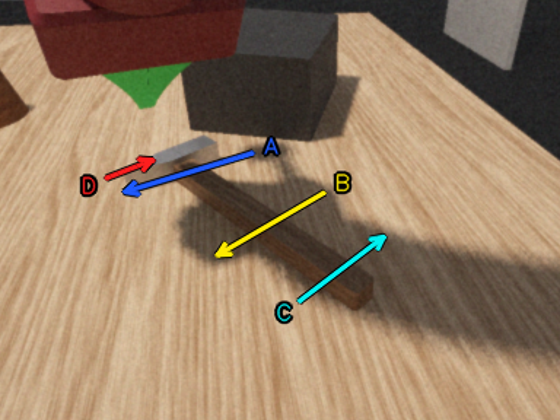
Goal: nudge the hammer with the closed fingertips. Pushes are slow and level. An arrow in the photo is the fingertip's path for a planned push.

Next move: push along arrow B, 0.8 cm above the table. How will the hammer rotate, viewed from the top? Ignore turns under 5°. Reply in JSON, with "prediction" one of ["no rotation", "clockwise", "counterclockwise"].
{"prediction": "clockwise"}
